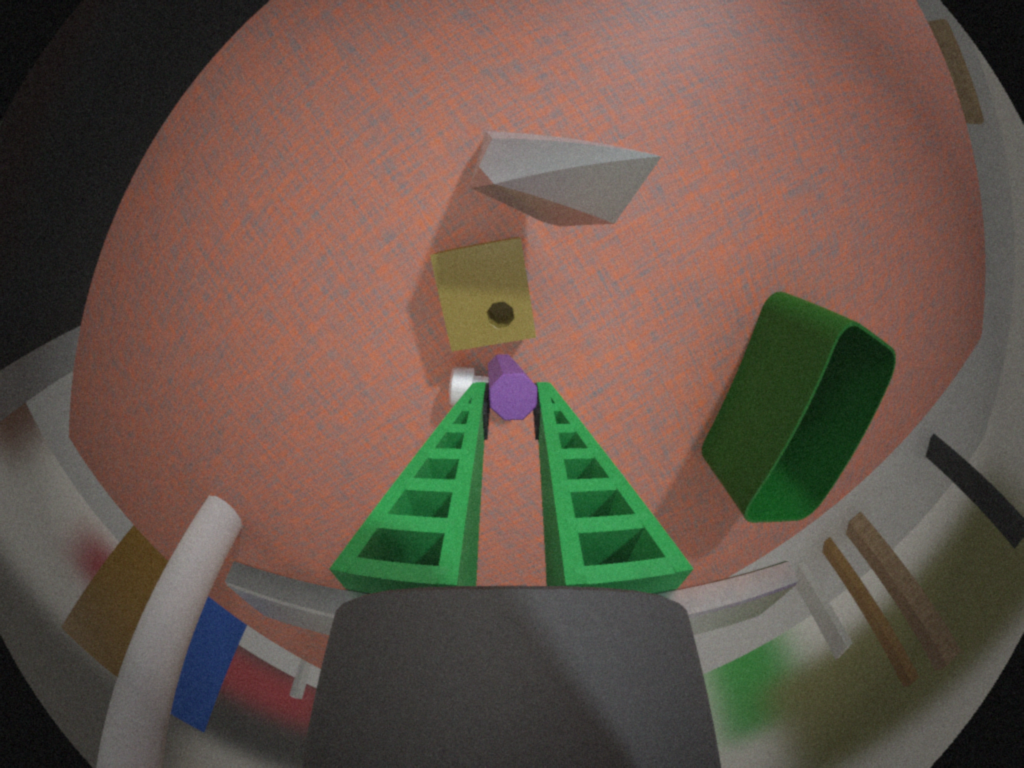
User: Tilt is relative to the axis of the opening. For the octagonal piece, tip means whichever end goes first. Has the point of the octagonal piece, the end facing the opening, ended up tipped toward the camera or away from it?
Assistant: Away from it
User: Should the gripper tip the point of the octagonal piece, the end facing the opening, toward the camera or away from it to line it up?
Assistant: Toward the camera
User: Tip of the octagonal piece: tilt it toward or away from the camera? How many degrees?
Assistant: Toward, 16°
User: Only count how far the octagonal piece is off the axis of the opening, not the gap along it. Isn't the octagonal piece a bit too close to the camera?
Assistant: No
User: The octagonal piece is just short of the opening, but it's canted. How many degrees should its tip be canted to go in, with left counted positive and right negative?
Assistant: -3°
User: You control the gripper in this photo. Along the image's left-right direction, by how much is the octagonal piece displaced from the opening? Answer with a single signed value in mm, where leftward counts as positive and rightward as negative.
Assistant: -1.7 mm
